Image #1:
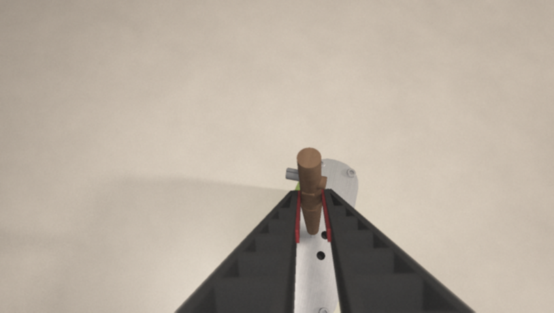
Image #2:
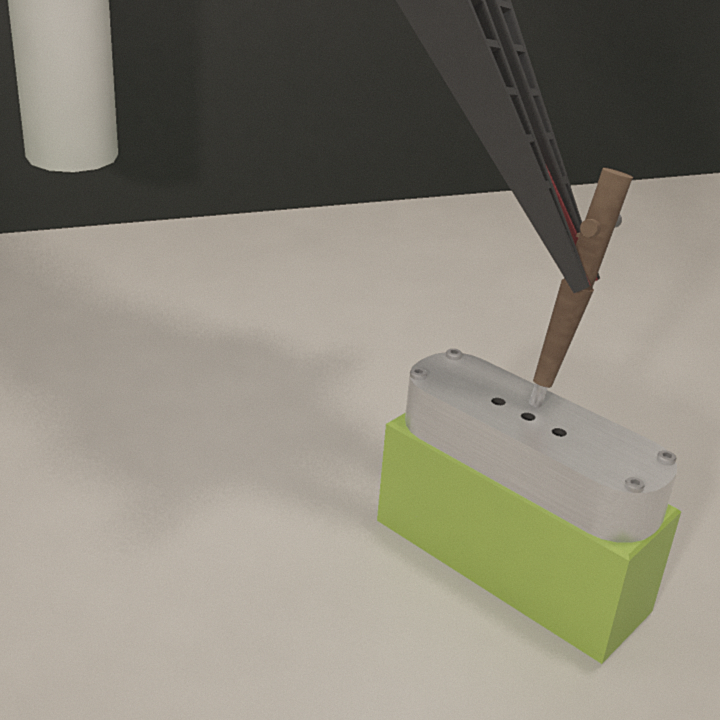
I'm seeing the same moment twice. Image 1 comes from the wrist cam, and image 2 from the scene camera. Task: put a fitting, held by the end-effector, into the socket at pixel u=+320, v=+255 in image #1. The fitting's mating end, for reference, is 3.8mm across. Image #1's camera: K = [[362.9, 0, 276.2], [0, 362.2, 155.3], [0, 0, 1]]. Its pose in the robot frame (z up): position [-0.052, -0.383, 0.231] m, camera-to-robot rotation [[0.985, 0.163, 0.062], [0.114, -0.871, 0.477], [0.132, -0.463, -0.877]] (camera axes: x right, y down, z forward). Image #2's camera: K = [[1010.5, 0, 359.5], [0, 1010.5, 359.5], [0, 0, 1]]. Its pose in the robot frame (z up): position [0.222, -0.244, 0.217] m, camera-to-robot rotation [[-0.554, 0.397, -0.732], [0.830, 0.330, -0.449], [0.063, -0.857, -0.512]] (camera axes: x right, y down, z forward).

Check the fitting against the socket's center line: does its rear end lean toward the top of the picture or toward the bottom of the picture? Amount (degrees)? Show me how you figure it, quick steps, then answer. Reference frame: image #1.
Tip at (313, 234)
50 mm back along its center line: (310, 186)
If it were straight, that would be at (342, 198)
The difference has a component of 12.5 px toward the top of the picture
At about 2.47 px/mm, that's 12.5 / 2.47 = 5.1 mm
Its rear end leans asin(5.1 / 50) = 6° that way, so its tip points toward the bottom of the picture
Answer: up, 6°
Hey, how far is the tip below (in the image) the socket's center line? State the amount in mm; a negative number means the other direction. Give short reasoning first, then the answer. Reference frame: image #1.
Tip at (313, 234), socket at (320, 255)
Gap along the axis ≈ 0.6 mm
Pushed straight in, it lands at (312, 235)
Its miss has a component of 20.3 px toward the top of the picture
Scale that way ≈ 2.04 px/mm
Offset = 20.3 / 2.04 = 10.0 mm
Answer: -10.0
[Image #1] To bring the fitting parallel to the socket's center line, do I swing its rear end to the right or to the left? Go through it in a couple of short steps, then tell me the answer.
Tip at (313, 234)
50 mm back along its center line: (310, 186)
If it were straight, that would be at (342, 198)
The difference has a component of 30.1 px to the left
At about 2.59 px/mm, that's 30.1 / 2.59 = 11.6 mm
Its rear end leans asin(11.6 / 50) = 13° that way, so its tip points to the right
Answer: right
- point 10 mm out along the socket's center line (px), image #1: (326, 250)
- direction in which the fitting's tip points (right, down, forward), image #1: [0.10, 0.55, 0.83]
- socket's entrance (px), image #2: (498, 401)
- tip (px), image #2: (534, 404)
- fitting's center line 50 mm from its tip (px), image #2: (592, 242)
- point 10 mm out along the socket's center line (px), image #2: (503, 372)
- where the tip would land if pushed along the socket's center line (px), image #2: (534, 406)
